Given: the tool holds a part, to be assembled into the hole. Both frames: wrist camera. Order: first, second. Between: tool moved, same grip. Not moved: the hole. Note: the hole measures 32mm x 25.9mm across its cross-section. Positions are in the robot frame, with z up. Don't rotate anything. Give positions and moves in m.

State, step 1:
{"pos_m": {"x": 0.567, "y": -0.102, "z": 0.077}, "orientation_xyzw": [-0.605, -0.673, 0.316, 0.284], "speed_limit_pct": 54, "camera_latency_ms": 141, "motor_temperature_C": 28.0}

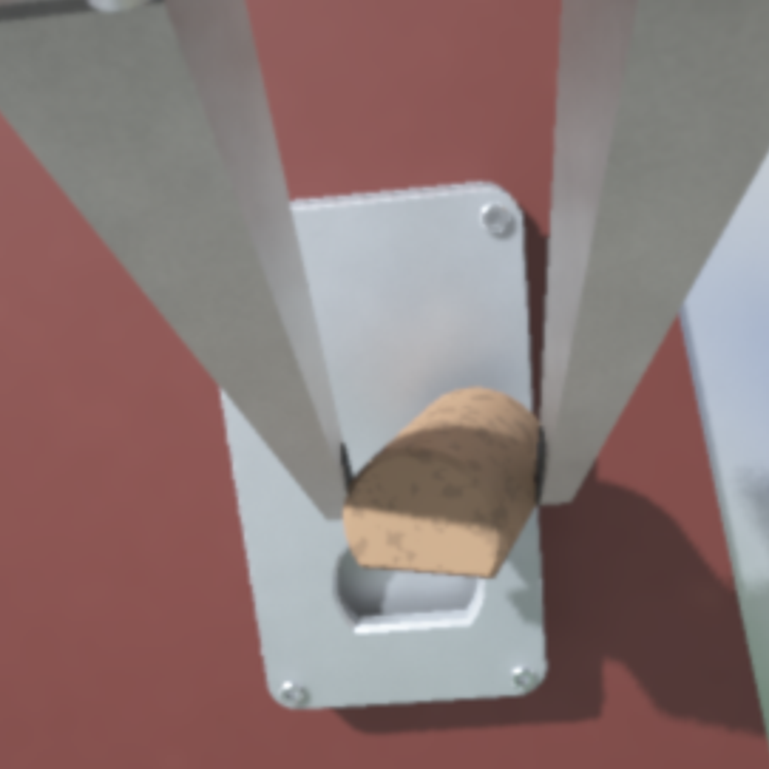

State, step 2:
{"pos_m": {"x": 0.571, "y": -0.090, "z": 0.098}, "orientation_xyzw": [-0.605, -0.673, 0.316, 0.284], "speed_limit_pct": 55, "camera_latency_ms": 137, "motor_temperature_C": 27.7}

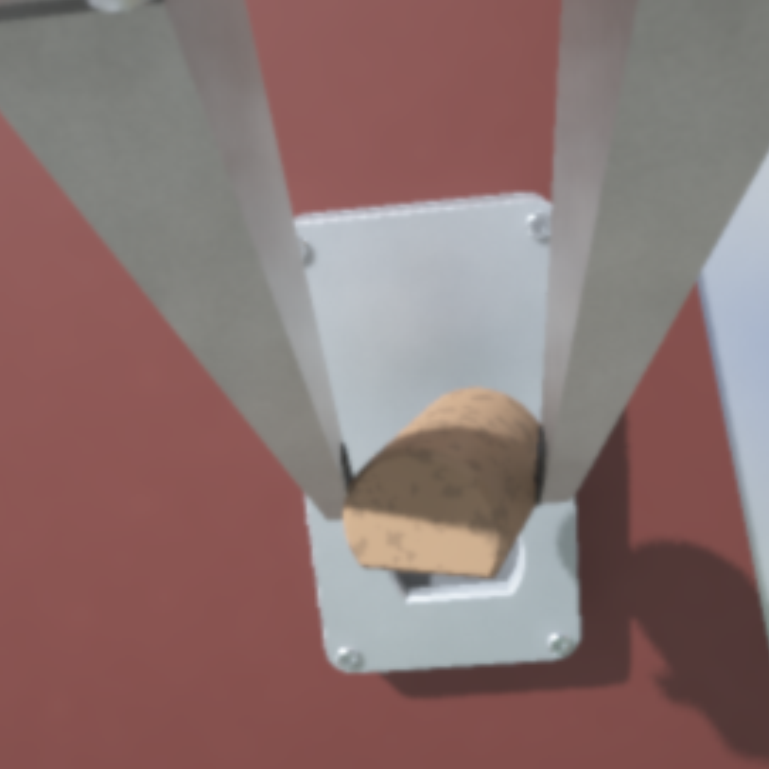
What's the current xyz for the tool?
{"x": 0.571, "y": -0.090, "z": 0.098}
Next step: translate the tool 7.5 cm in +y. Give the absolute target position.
{"x": 0.571, "y": -0.015, "z": 0.098}
